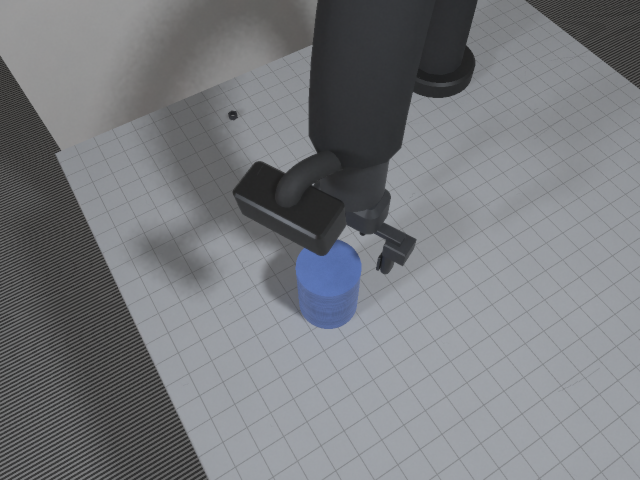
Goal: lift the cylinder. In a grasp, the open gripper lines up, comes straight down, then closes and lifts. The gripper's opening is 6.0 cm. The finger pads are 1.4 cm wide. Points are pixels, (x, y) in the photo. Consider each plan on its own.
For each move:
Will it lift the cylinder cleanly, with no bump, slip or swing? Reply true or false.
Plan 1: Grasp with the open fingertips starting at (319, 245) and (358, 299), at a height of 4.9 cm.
true
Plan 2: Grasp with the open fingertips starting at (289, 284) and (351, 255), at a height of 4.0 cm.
true
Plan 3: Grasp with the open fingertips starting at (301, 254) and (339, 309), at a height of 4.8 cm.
true
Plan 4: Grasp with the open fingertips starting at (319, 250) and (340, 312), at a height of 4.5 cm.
true
